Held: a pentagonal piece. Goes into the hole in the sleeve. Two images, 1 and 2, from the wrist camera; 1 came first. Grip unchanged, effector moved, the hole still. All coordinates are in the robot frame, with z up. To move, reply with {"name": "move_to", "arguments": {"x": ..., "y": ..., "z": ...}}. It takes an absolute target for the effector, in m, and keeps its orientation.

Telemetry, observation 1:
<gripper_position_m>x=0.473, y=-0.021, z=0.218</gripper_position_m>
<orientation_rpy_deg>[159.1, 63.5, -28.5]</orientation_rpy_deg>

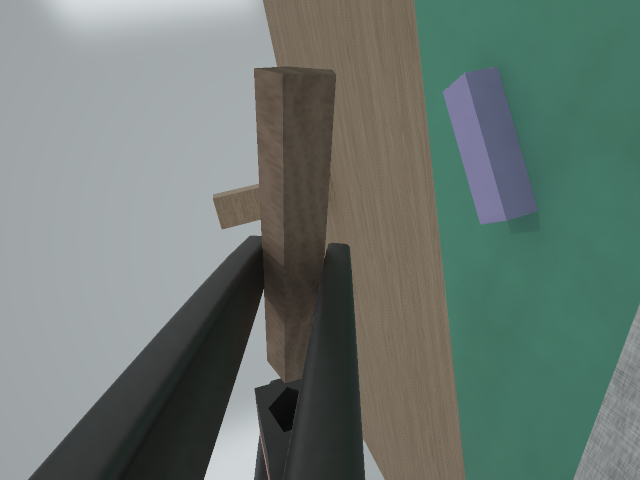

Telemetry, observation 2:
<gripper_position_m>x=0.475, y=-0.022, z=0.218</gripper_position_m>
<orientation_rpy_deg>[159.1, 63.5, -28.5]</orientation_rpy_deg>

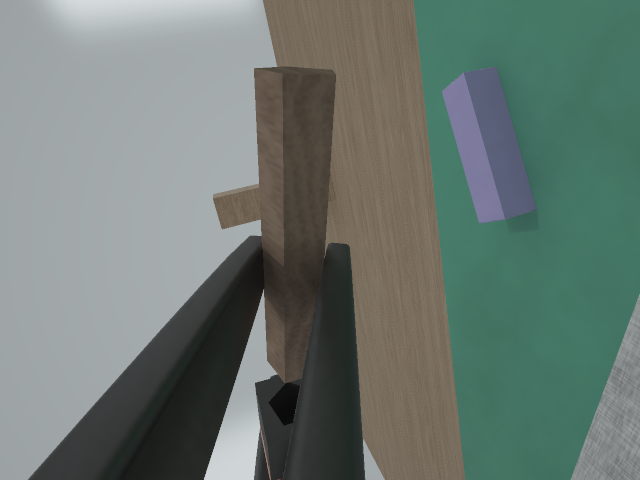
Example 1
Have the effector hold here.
{"name": "move_to", "arguments": {"x": 0.475, "y": -0.022, "z": 0.218}}

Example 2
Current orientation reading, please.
[159.1, 63.5, -28.5]

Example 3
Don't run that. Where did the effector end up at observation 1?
x=0.473, y=-0.021, z=0.218
